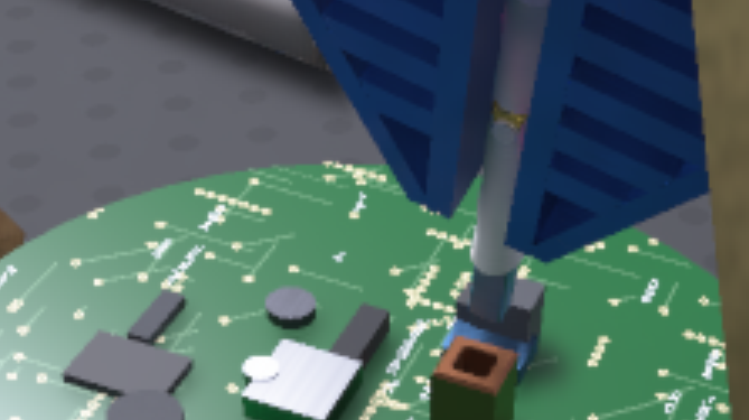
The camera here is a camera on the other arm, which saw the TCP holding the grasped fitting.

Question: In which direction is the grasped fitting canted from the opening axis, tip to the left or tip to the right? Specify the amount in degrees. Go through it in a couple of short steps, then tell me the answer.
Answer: Tip at [490, 305]
30 mm back along its center line: [526, 75]
If it were straight, that would be at [509, 16]
The difference has a component of 20.4 px to the right
At about 12.14 px/mm, that's 20.4 / 12.14 = 1.7 mm
Its back end leans asin(1.7 / 30) = 3° that way, so its tip points to the left
Answer: 3° left
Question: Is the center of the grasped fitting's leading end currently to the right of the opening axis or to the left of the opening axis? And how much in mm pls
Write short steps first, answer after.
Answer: Tip at [490, 305], opening at [475, 361]
Gap along the axis ≈ 4.5 mm
Pushed straight in, it lands at [487, 341]
Its miss has a component of 10.7 px to the right
Scale that way ≈ 9.86 px/mm
Offset = 10.7 / 9.86 = 1.1 mm
Answer: 1.1 mm right
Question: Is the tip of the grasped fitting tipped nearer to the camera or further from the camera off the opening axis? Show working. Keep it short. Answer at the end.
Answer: Tip at [490, 305]
30 mm back along its center line: [526, 75]
If it were straight, that would be at [509, 16]
The difference has a component of 46.2 px nearer to the camera
At about 6.28 px/mm, that's 46.2 / 6.28 = 7.4 mm
Its back end leans asin(7.4 / 30) = 14° that way, so its tip points further from the camera
Answer: Further
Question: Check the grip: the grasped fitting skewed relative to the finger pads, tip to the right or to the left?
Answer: Right
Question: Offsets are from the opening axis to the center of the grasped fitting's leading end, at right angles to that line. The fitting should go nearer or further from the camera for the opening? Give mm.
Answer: Nearer, 3.3 mm.
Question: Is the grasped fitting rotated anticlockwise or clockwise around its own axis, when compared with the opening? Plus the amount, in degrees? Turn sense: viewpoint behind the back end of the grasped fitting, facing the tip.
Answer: Unclear from this view: somewhere between 19° clockwise and 15° anticlockwise. I'd look again from closer, or from another side.
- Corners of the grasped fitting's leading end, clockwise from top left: [480, 285], [513, 299], [499, 325], [466, 311]
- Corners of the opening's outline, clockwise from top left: [464, 345], [499, 355], [486, 378], [450, 367]
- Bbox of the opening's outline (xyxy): [450, 345, 499, 378]
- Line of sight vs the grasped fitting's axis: 38°
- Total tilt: 15°
